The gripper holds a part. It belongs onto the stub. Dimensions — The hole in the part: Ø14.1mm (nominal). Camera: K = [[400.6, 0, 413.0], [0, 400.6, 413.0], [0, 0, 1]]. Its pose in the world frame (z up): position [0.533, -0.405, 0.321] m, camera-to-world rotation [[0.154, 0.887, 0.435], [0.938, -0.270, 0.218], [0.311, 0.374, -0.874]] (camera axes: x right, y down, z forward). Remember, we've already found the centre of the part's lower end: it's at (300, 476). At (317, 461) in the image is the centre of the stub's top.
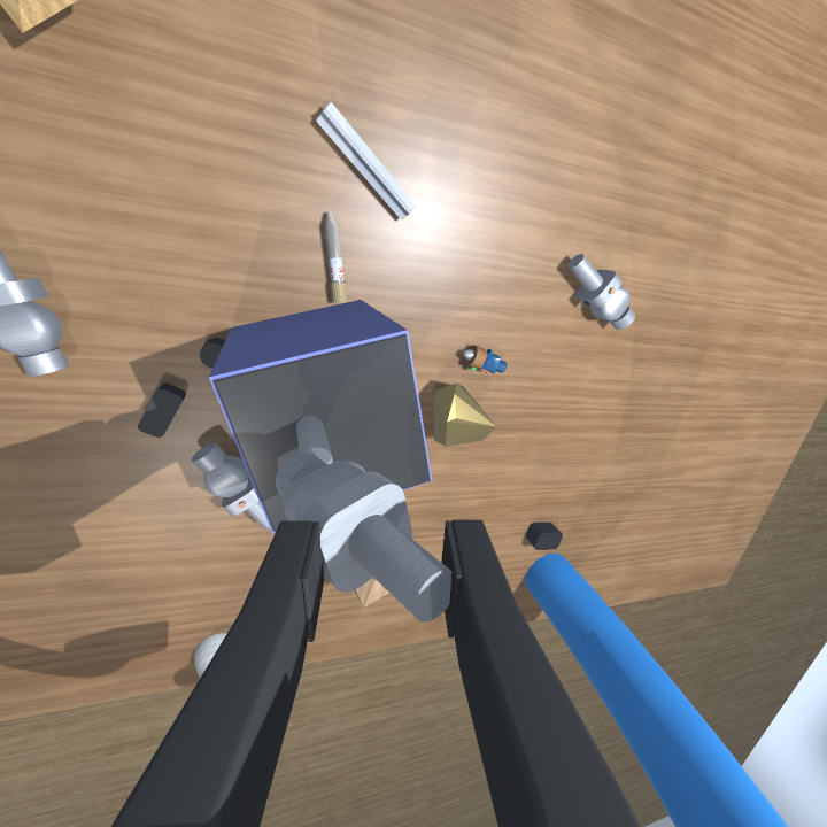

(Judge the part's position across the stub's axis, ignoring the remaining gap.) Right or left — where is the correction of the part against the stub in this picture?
Right

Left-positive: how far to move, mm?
-7.9 mm

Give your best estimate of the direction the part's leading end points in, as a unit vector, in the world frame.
[0.02, -0.35, -0.94]

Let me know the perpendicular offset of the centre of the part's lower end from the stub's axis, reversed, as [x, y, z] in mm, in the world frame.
[0.2, 7.9, 0.0]

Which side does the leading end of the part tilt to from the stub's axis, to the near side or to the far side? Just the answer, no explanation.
Far side

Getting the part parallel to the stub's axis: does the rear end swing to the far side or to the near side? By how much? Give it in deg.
Far side, 4°

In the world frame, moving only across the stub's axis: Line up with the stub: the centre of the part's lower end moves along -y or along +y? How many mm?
+y, 7.9 mm

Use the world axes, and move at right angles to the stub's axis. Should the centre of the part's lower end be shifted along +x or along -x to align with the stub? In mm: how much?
+x, 0.2 mm

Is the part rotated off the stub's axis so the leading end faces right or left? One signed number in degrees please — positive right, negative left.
-20

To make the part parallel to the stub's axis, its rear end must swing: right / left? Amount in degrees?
Left, 20°
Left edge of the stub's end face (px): (301, 464)
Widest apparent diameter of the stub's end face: 32 px
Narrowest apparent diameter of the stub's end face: 27 px
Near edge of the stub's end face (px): (315, 447)
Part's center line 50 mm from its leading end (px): (363, 532)
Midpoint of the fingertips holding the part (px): (383, 550)
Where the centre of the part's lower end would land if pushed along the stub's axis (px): (299, 466)
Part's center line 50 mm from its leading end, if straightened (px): (310, 560)
